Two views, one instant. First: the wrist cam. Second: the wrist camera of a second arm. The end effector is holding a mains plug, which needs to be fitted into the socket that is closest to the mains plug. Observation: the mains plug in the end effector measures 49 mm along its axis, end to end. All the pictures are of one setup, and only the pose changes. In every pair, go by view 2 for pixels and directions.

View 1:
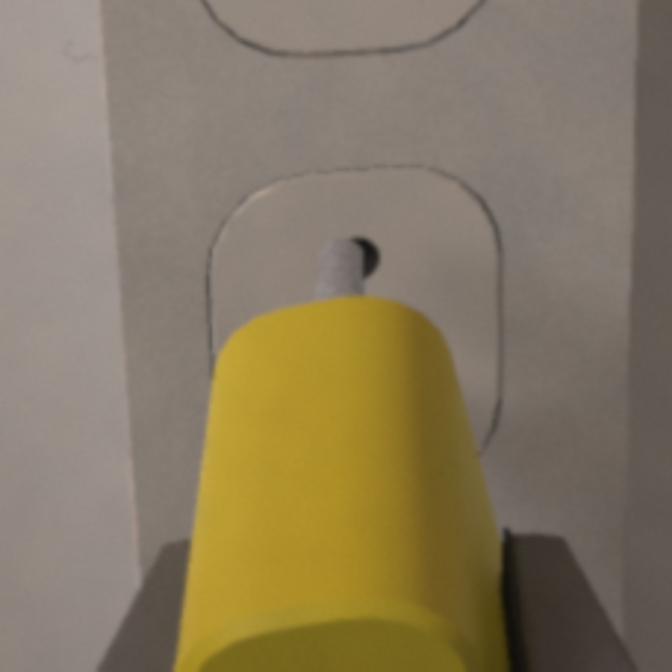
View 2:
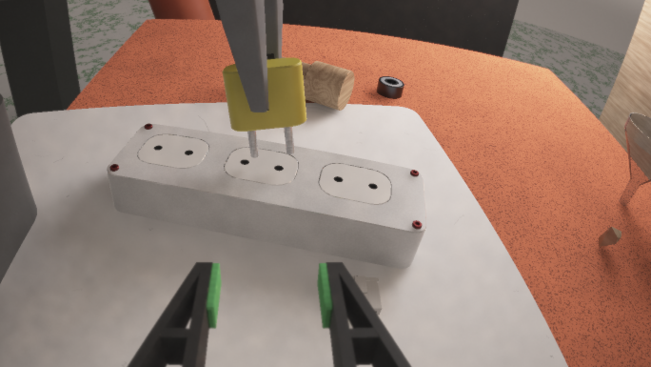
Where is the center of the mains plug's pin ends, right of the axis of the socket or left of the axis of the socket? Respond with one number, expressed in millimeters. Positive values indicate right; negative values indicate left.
5.6
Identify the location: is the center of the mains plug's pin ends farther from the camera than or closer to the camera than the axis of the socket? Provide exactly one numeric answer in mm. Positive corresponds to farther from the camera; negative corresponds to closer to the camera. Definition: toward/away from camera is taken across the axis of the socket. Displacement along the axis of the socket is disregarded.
-0.5
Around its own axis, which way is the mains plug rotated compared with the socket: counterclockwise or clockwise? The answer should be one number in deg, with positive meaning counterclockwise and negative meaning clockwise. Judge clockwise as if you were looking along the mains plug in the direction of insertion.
13
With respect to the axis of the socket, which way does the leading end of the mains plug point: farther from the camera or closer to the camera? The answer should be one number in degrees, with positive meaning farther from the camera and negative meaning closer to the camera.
-10
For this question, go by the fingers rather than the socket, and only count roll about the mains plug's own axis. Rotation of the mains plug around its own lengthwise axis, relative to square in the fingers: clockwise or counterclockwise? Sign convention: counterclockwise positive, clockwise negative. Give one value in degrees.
13
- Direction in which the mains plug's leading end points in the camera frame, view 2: [0.11, 0.83, 0.55]

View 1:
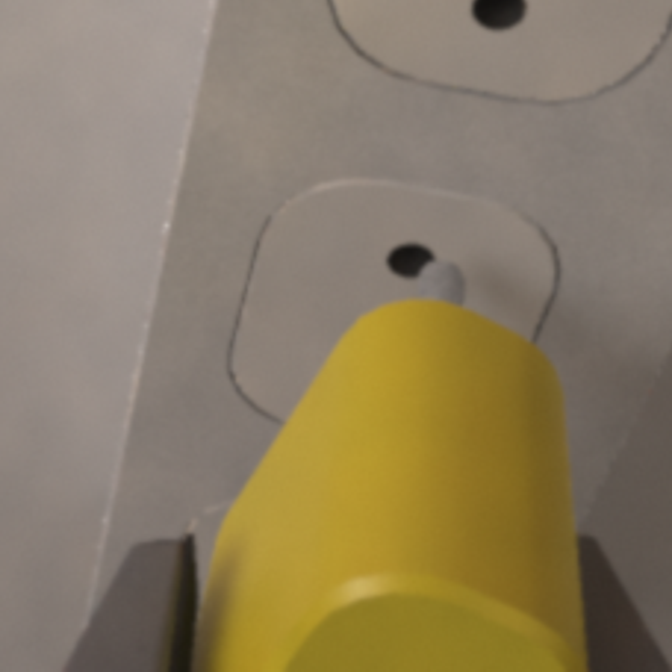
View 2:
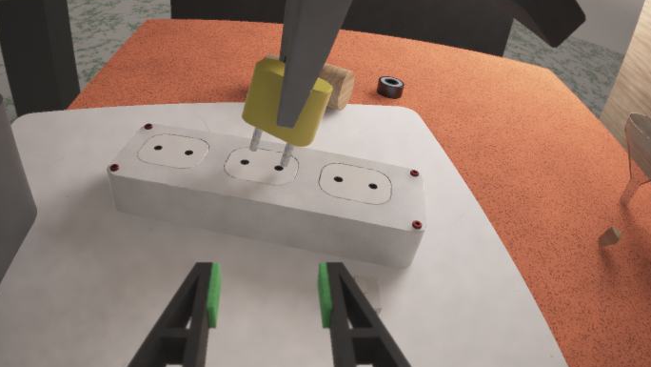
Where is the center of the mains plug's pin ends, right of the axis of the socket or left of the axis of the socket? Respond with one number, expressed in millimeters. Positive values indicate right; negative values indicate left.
3.1
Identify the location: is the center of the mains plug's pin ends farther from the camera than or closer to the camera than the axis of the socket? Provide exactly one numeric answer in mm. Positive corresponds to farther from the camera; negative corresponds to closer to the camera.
-0.6
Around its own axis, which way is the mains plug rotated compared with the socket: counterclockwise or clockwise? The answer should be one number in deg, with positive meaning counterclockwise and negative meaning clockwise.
-14
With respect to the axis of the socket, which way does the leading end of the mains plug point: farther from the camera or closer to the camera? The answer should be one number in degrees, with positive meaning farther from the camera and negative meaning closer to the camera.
-4
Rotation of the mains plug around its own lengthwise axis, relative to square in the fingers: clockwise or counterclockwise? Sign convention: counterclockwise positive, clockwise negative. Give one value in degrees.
-28
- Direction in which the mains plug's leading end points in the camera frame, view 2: [-0.26, 0.73, 0.63]

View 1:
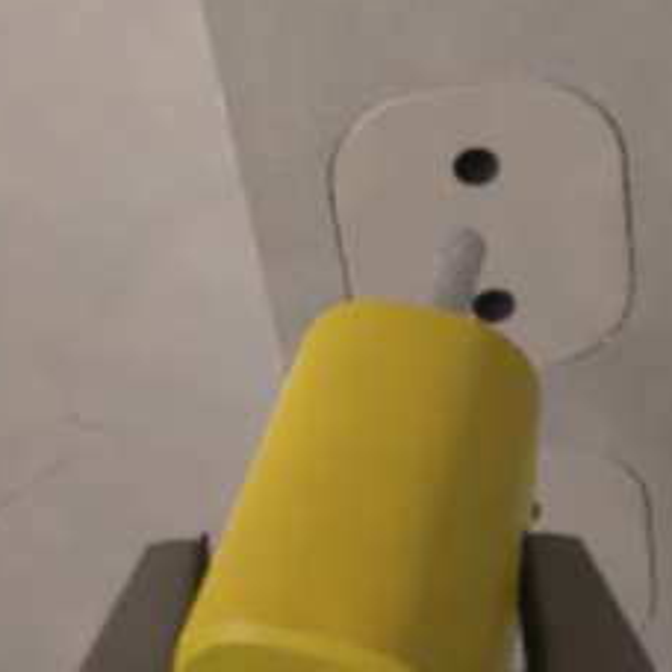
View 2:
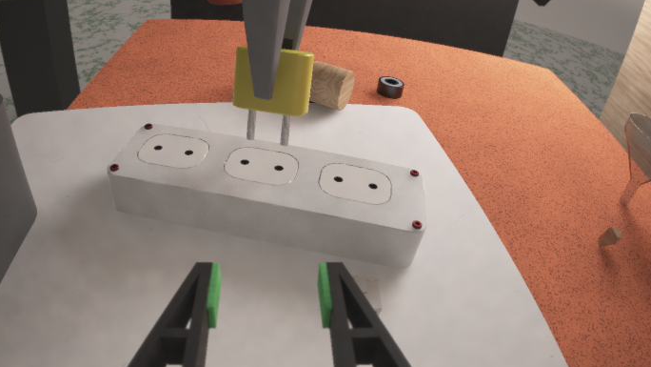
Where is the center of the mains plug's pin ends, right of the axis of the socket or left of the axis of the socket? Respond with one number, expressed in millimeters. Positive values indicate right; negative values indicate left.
2.1
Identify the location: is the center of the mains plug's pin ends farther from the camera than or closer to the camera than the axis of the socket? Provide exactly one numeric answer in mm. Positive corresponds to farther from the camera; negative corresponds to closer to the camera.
2.8
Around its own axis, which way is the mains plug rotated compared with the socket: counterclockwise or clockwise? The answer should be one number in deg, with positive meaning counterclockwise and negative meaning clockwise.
-8
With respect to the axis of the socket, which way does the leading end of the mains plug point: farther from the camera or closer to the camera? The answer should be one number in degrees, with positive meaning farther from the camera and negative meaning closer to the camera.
-16
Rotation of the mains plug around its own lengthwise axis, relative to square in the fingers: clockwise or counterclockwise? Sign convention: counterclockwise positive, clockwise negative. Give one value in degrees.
1
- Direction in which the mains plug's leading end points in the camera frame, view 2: [-0.09, 0.88, 0.46]

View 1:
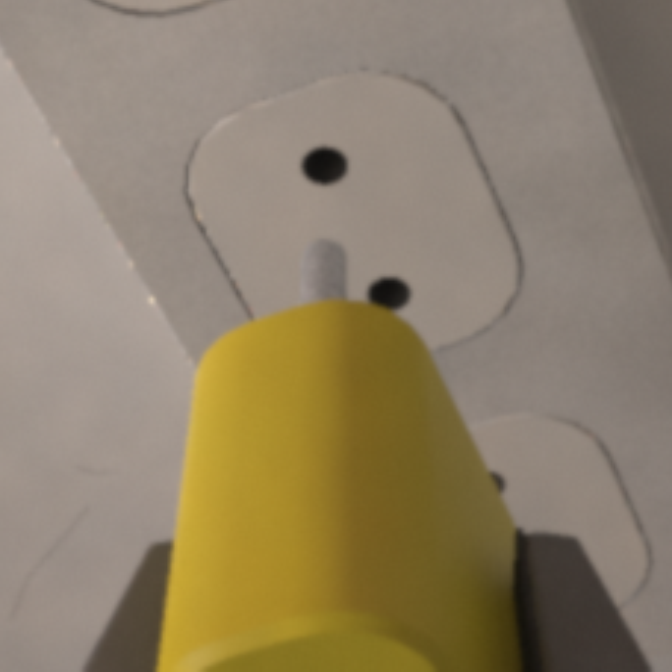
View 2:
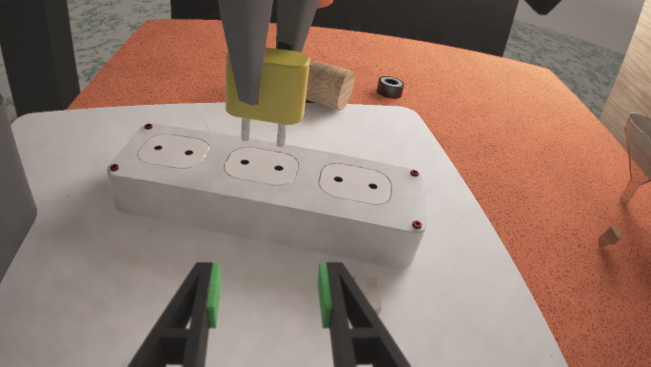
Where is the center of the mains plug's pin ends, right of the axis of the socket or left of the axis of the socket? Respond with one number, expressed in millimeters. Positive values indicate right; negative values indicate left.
-0.2
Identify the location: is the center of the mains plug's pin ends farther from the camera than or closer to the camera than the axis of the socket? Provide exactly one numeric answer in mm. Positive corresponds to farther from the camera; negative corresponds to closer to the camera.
0.0
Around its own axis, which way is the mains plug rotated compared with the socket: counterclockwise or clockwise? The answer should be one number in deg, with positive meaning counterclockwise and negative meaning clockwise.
0
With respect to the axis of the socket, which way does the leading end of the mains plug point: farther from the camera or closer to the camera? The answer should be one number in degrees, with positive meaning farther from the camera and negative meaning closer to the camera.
0
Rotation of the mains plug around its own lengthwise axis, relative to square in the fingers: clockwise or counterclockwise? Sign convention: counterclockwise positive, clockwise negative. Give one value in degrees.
21
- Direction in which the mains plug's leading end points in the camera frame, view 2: [-0.06, 0.72, 0.69]

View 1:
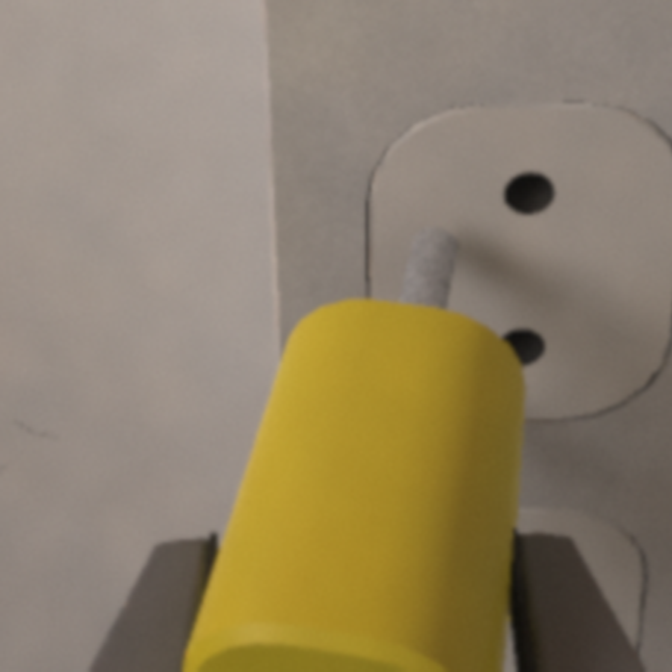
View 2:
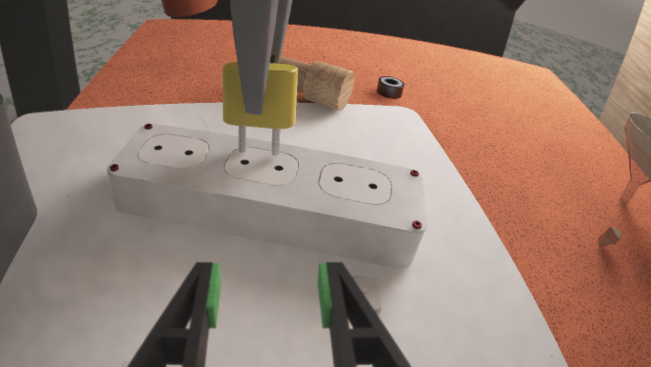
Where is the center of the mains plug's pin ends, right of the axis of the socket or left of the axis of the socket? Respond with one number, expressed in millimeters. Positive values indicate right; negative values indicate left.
-2.0
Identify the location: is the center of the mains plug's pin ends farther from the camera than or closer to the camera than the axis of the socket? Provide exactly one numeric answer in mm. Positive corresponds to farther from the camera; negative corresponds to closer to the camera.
9.6
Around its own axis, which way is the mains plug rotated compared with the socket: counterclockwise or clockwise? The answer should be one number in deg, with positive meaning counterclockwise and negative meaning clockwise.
0
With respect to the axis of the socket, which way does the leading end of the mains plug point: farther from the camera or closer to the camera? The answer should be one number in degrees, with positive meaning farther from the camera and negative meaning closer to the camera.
-12
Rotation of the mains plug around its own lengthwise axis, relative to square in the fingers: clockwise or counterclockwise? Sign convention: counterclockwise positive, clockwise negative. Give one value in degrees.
0
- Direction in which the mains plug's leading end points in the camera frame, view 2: [-0.02, 0.85, 0.53]
